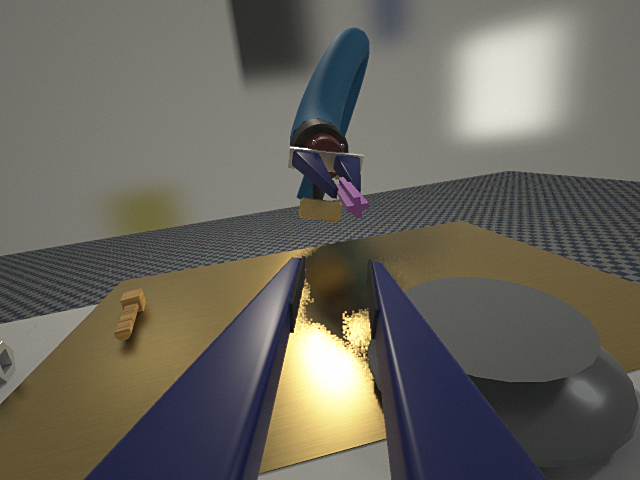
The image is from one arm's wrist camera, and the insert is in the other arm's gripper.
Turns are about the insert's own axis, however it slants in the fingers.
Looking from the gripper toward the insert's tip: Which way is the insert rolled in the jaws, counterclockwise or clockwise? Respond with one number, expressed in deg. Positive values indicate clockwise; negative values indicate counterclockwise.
+16
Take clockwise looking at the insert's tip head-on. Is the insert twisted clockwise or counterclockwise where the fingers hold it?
Counterclockwise
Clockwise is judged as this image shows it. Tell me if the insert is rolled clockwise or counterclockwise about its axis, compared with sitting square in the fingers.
Counterclockwise
